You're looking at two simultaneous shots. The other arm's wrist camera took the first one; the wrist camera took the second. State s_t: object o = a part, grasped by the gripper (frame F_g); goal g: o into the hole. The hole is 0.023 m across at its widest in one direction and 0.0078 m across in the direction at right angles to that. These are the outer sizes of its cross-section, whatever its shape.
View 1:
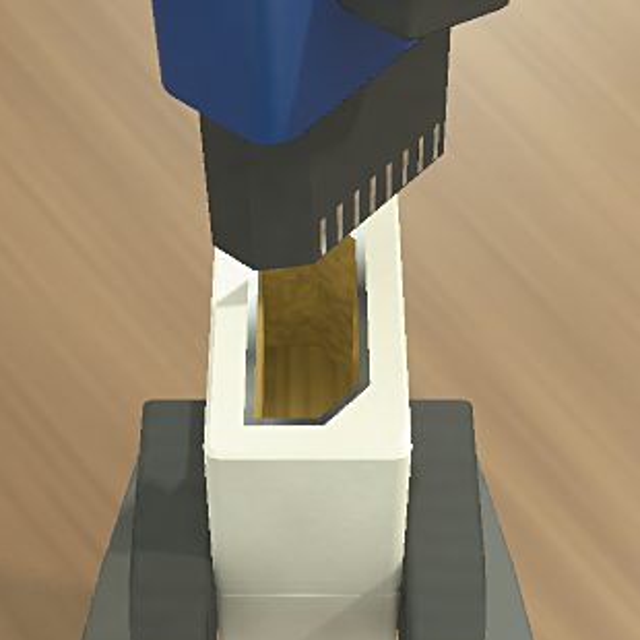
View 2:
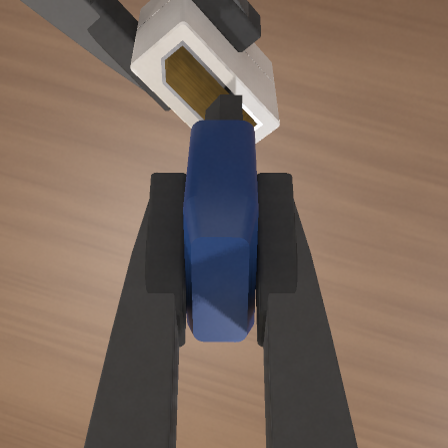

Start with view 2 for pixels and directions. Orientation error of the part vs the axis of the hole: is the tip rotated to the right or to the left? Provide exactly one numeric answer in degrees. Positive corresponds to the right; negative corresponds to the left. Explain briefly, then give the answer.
Tip at (223, 145)
30 mm back along its center line: (221, 229)
If it were straight, that would be at (225, 238)
The difference has a component of 4.0 px to the left
At about 5.78 px/mm, that's 4.0 / 5.78 = 0.7 mm
Its rear end leans asin(0.7 / 30) = 1° that way, so its tip points to the right
Answer: 1

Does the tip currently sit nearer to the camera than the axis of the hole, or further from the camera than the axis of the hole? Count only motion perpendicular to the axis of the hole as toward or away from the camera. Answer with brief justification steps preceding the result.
View 2: tip at (223, 145), hole at (207, 97)
View 1: tip at (344, 189), hole at (307, 308)
Let g be the gap along the axis, d the offset away from view 2's camera, and s the offset to the right in view 2
s ≈ 3.3 mm
In view 2 it looks 9.4 mm out along the axis: 0.48 g + 0.88 d - 0.02 s = 9.4
In view 1 it looks 9.2 mm out along the axis: 0.73 g + 0.52 d + 0.45 s = 9.2
Solving: g = 4.8 mm, d = 8.2 mm
Answer: Further

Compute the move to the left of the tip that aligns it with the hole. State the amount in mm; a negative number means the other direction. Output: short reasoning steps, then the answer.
Tip at (223, 145), hole at (207, 97)
Gap along the axis ≈ 4.8 mm
Pushed straight in, it lands at (223, 132)
Its miss has a component of 16.0 px to the right
Scale that way ≈ 4.86 px/mm
Offset = 16.0 / 4.86 = 3.3 mm
Answer: 3.3

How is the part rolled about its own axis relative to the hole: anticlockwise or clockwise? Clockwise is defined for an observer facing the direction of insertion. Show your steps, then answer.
Across its tip, its midline runs from (205, 145) to (241, 145)
Matched to the hole, that would run from (210, 155) to (237, 134)
So it's rolled about 41° clockwise
Answer: Clockwise

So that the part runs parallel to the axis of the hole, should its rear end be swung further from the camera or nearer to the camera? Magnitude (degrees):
Further, 4°
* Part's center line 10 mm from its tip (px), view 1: (343, 86)
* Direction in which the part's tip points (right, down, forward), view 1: [0.03, 0.58, 0.81]
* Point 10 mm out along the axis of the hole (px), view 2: (206, 123)
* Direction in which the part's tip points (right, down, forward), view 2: [0.00, -0.59, 0.81]
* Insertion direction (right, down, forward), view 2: [-0.02, -0.64, 0.76]
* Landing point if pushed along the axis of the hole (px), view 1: (343, 236)
